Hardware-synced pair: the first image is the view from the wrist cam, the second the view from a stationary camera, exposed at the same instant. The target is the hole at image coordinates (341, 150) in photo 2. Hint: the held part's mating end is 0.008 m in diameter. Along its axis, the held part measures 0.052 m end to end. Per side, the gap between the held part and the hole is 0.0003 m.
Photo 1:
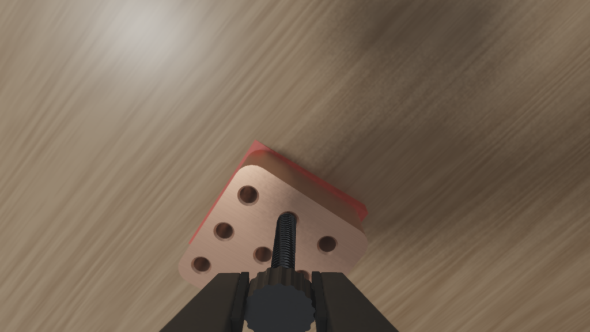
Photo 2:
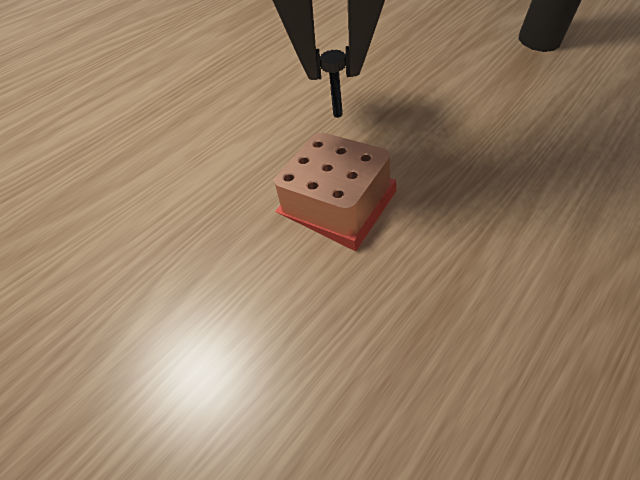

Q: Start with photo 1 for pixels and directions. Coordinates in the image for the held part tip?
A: (286, 221)
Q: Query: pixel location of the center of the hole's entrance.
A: (288, 221)
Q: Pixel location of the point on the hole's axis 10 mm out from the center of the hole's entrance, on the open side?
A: (287, 230)
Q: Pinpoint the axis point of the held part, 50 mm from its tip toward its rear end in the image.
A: (279, 308)
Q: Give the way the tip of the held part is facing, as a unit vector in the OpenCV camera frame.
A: [0.02, -0.33, 0.94]
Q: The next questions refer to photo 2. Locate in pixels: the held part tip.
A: (337, 115)
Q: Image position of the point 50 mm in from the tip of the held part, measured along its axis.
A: (332, 59)
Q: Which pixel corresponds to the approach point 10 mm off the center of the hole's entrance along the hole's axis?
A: (340, 140)
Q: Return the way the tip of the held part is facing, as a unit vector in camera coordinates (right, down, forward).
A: [0.11, 0.61, 0.78]
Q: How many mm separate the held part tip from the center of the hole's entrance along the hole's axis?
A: 26.8 mm
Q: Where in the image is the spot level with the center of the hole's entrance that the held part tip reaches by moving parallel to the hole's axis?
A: (340, 141)
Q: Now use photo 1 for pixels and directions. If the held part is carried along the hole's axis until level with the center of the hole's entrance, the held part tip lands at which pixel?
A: (289, 197)
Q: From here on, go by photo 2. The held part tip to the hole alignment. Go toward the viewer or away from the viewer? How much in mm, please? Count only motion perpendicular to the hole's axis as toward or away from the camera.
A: toward, 12.2 mm
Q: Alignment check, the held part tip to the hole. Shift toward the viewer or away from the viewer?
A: toward
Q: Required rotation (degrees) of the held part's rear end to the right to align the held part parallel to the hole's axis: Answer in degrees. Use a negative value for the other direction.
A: -1
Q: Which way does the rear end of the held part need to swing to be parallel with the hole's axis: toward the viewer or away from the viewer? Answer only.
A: away
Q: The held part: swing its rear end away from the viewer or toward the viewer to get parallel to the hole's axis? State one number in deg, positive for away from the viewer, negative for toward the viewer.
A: 3
